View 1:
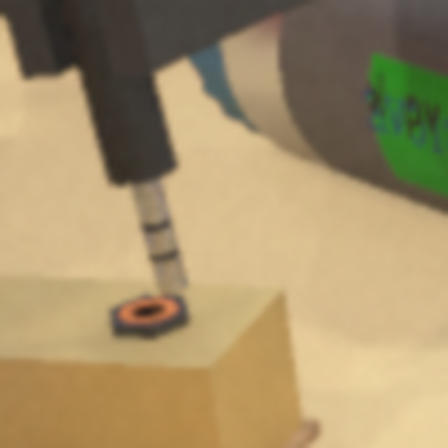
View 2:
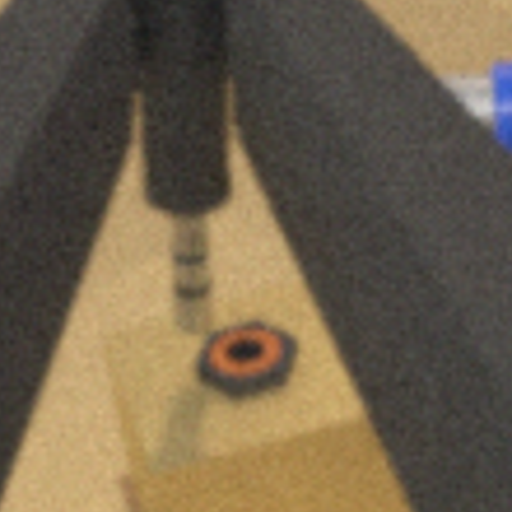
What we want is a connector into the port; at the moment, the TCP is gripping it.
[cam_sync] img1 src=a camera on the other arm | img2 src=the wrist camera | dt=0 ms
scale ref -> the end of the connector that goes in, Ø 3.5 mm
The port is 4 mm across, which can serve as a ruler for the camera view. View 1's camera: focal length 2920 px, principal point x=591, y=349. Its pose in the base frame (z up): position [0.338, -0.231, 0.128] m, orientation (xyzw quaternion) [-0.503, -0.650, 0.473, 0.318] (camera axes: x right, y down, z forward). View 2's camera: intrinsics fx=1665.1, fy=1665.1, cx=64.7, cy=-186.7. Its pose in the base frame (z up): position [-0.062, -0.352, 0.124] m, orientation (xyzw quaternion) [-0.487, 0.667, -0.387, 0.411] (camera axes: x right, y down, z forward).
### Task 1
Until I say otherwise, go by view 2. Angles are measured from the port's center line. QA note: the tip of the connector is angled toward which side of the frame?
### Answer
Left
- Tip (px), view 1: x=174, y=292
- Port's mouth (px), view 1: x=148, y=311
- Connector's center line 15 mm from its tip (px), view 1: x=140, y=165
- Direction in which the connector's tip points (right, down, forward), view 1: [0.19, 0.91, 0.36]
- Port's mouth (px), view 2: x=245, y=351
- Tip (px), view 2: x=193, y=328
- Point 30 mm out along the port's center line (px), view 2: x=192, y=58
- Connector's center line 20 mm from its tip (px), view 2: x=184, y=133
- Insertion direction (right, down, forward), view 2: [0.18, 0.94, 0.29]
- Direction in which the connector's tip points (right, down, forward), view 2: [0.06, 0.95, 0.30]
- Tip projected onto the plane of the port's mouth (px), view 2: x=198, y=356
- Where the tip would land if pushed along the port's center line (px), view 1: x=178, y=316
